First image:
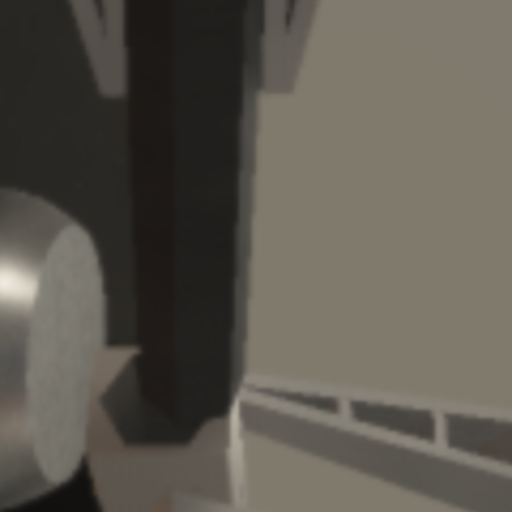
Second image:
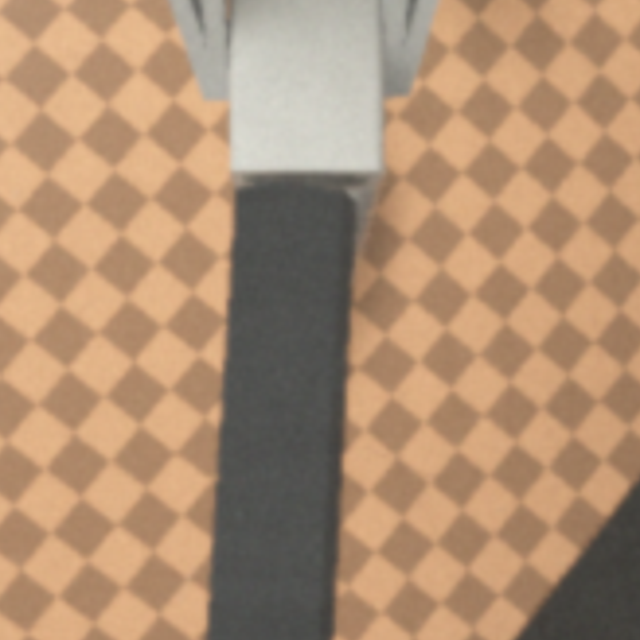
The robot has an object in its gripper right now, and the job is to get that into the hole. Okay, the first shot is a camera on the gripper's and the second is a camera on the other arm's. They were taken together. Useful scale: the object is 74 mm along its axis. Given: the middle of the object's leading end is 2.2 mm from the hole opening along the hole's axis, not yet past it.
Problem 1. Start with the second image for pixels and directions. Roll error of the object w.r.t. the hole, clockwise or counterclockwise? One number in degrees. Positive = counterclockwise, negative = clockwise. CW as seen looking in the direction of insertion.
16
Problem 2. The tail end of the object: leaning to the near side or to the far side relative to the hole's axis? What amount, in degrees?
Near side, 5°
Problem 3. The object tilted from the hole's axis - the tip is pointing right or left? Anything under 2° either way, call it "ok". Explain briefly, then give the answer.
Tip at (297, 194)
30 mm back along its center line: (281, 456)
If it were straight, that would be at (297, 455)
The difference has a component of 15.8 px left
At about 8.89 px/mm, that's 15.8 / 8.89 = 1.8 mm
Its tail end leans asin(1.8 / 30) = 3° that way, so its tip points right
Answer: Right
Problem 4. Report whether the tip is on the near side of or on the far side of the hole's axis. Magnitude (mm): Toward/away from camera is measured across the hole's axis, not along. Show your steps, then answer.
The second image: tip at (297, 194), hole at (305, 180)
The first image: tip at (192, 383), hole at (160, 399)
Let g be the gap along the axis, d the offset away from the second image's camera, and s the offset to the right in the second image
s ≈ -1.0 mm
In the second image it looks 1.6 mm out along the axis: 0.99 g + 0.11 d = 1.6
In the first image it looks 4.7 mm across the axis (right is positive): -0.98 d - 0.2 s = 4.7
Solving: g = 2.1 mm, d = -4.6 mm
Answer: Near side, 4.6 mm
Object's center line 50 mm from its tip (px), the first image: (193, 117)
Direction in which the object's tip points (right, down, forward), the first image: [-0.06, 0.63, 0.78]
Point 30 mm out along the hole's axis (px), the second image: (306, 433)
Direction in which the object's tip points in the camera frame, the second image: [0.05, -0.99, 0.12]
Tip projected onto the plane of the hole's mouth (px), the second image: (297, 176)
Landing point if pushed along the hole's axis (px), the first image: (193, 391)
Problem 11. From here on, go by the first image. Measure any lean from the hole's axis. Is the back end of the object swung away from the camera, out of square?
Yes
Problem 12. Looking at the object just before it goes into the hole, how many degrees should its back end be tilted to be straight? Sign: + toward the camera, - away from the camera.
+3°
